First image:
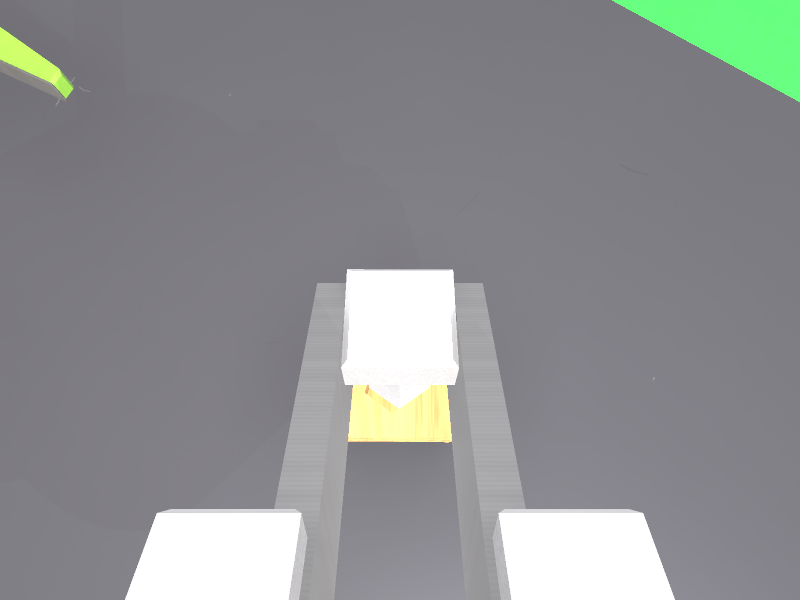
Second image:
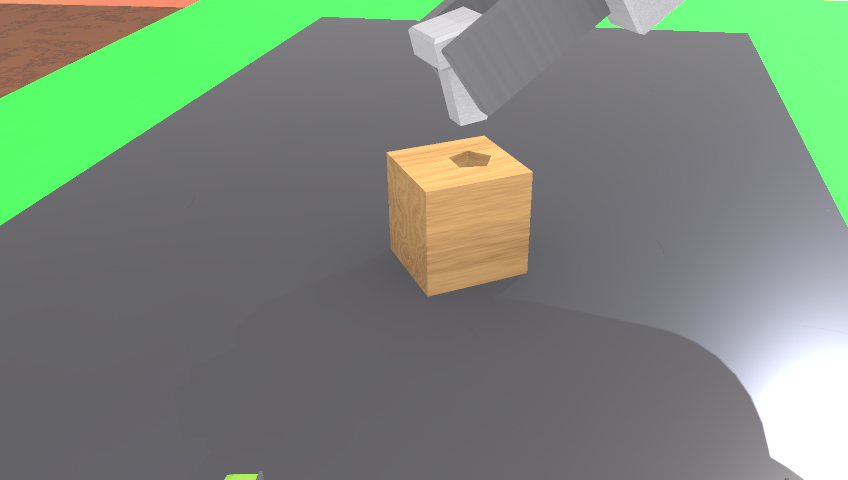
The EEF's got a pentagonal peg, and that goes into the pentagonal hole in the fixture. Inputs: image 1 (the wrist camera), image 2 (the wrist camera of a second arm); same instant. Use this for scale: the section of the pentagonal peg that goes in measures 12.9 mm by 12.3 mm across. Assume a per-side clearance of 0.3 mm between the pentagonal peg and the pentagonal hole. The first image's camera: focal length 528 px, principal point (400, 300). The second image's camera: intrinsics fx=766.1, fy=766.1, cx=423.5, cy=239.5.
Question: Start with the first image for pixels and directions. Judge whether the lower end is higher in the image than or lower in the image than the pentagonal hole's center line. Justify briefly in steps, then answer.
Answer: Lower end at (399, 378), pentagonal hole at (392, 383)
Gap along the axis ≈ 13.7 mm
Pushed straight in, it lands at (399, 386)
Its miss has a component of 3.1 px down in the image
Scale that way ≈ 4.16 px/mm
Offset = 3.1 / 4.16 = 0.7 mm
Answer: lower
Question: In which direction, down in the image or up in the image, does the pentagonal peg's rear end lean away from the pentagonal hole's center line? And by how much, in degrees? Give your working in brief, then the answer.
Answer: Lower end at (399, 378)
20 mm back along its center line: (399, 337)
If it were straight, that would be at (398, 363)
The difference has a component of 25.6 px up in the image
At about 5.41 px/mm, that's 25.6 / 5.41 = 4.7 mm
Its rear end leans asin(4.7 / 20) = 14° that way, so its lower end points down in the image
Answer: up, 14°
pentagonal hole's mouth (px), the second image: (470, 159)
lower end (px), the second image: (471, 115)
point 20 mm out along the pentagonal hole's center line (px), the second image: (471, 97)
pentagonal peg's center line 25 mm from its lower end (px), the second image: (453, 37)
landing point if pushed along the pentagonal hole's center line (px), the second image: (470, 157)
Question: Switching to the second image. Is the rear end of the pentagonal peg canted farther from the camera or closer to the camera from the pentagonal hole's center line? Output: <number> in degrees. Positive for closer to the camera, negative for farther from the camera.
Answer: 6
